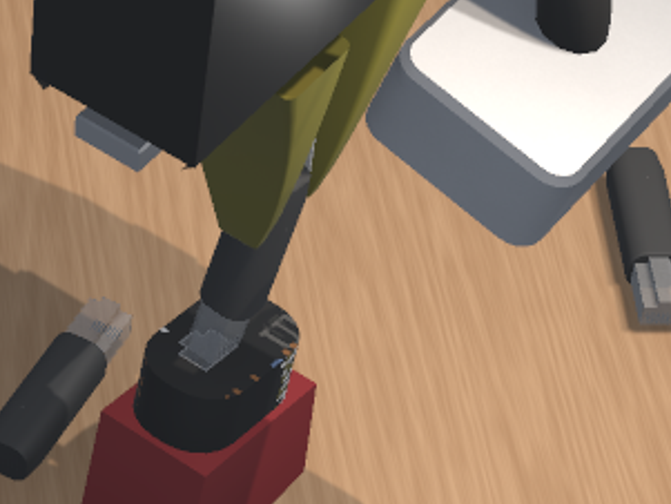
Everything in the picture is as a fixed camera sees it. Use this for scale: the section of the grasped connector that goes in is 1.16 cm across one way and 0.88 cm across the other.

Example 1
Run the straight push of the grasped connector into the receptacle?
No. Tilt the grasped connector's tail end 6° left and 3° to the far side, pivoting on its tip. Shift the grasped connector 1.0 mm left. Then guide it straight in.

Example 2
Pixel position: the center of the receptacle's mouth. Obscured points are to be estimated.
[208, 349]

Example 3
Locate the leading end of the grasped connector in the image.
[214, 345]

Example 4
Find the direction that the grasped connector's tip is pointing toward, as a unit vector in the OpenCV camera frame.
[-0.20, 0.77, 0.60]

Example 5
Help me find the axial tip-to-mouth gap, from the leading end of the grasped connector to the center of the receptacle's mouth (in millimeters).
1.5

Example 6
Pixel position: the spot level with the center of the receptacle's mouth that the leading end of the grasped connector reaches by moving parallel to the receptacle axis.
[212, 350]

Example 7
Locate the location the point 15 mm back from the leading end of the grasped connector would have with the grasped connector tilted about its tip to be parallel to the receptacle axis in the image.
[226, 294]

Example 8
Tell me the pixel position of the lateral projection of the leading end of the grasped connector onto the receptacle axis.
[209, 344]
